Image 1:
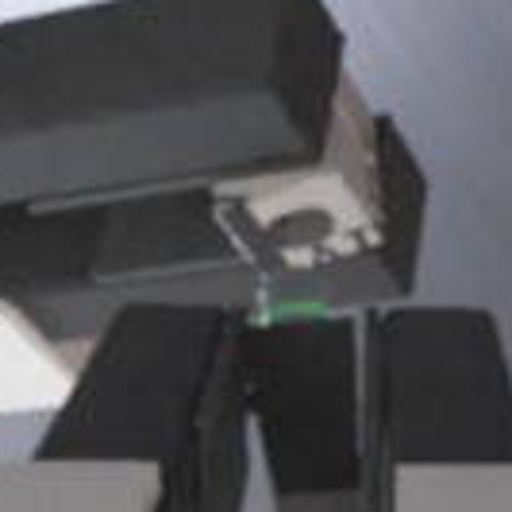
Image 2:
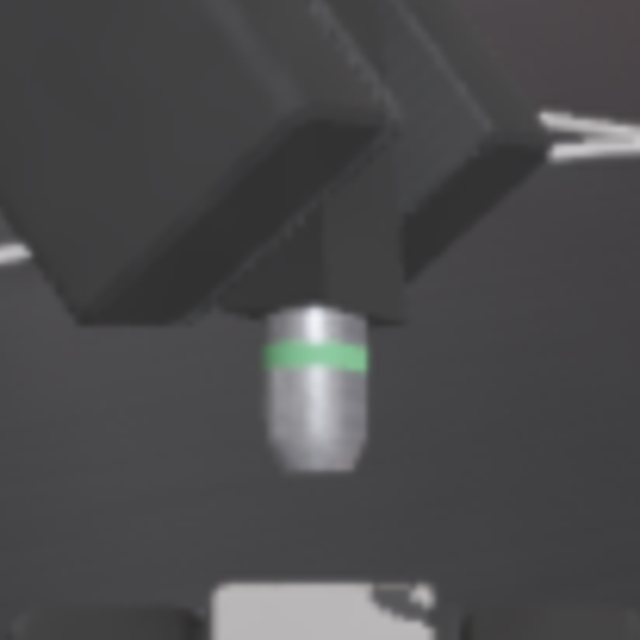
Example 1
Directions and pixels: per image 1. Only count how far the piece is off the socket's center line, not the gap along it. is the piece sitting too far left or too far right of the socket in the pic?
too far left
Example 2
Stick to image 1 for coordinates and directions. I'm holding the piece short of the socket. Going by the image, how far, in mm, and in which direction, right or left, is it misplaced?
1 mm, left
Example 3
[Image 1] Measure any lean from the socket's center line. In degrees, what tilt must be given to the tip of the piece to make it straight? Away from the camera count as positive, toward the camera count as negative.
-2°
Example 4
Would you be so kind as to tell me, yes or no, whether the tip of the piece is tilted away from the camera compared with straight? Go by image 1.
Yes
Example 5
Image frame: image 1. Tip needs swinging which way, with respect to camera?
Toward the camera.
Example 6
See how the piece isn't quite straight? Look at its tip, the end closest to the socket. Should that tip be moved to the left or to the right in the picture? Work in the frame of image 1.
Right
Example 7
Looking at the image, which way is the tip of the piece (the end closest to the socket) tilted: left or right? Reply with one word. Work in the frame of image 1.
left
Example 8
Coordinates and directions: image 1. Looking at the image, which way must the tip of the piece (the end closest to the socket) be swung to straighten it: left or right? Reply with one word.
right
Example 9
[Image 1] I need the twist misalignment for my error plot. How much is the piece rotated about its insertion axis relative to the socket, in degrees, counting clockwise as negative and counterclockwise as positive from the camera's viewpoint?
-24°
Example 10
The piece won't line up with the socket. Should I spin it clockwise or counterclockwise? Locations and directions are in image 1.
Spin it 24° counterclockwise.
